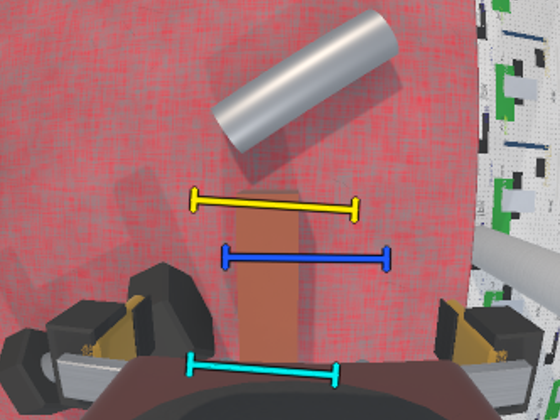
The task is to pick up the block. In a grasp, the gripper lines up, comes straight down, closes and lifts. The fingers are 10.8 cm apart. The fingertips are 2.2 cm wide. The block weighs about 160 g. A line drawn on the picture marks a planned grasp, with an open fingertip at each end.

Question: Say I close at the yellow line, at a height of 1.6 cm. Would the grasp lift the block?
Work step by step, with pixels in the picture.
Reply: Open fingertips: (193, 199) and (354, 209)
Way in: clear.
The fingers overlap it by 2.7 cm from their tips.
Width at the pads: 3.8 cm
Once gripped, the pads press on it head-on.
Weight: about 160 g
Center of mass: (269, 275), 5.0 cm horizontally from the middle of where it's gripped
The pads can hold that.
Answer: Yes.
